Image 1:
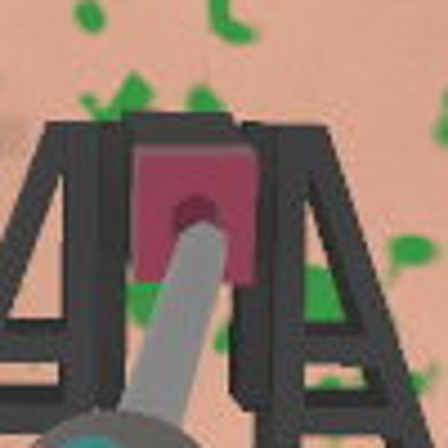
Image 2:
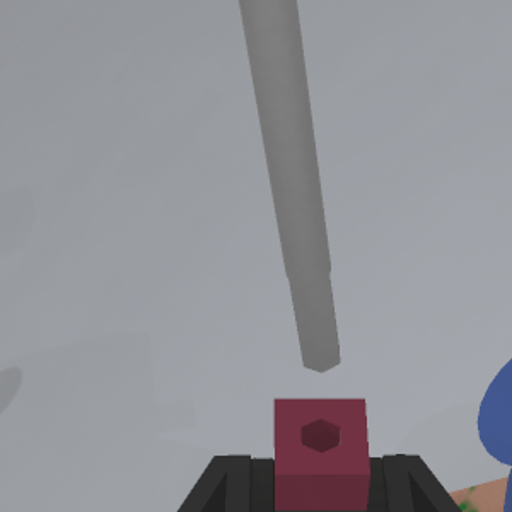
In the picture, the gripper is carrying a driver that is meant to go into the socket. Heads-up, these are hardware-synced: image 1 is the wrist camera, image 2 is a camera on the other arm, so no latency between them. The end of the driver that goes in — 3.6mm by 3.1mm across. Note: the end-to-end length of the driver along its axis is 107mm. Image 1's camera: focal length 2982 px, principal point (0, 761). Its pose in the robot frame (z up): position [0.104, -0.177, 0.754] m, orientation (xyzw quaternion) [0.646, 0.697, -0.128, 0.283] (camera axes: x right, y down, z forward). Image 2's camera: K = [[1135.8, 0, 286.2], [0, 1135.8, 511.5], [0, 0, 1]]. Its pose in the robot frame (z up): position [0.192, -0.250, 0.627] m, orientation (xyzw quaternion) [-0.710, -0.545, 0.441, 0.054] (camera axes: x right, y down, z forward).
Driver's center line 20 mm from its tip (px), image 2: (292, 160)
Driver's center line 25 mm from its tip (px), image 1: (179, 322)
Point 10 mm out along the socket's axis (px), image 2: (324, 358)
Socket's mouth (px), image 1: (196, 220)
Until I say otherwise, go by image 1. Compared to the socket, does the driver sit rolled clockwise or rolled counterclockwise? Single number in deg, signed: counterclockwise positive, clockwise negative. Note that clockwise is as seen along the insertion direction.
0
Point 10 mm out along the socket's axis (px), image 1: (207, 246)
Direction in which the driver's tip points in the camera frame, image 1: [0.12, -0.35, 0.93]
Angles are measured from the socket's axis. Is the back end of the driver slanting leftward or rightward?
It slants leftward.
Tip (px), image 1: (203, 245)
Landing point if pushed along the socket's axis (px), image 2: (318, 435)
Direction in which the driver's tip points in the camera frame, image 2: [0.13, 0.58, 0.80]
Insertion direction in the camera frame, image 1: [-0.01, -0.35, 0.94]
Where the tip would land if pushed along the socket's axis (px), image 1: (192, 220)
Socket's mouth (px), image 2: (321, 435)
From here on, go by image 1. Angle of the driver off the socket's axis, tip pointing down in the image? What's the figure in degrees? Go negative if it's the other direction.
0
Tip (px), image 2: (321, 359)
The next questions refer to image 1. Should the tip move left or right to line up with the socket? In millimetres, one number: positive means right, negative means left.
0.2
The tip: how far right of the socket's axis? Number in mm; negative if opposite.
-0.2
